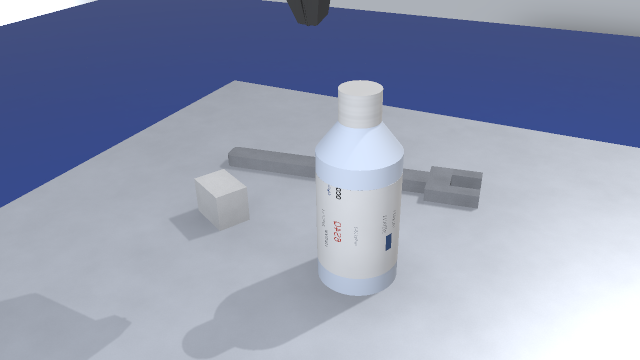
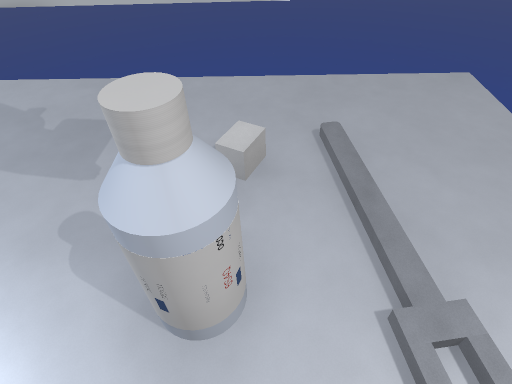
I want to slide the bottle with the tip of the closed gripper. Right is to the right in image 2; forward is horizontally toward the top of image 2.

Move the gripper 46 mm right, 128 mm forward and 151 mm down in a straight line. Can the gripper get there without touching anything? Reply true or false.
true
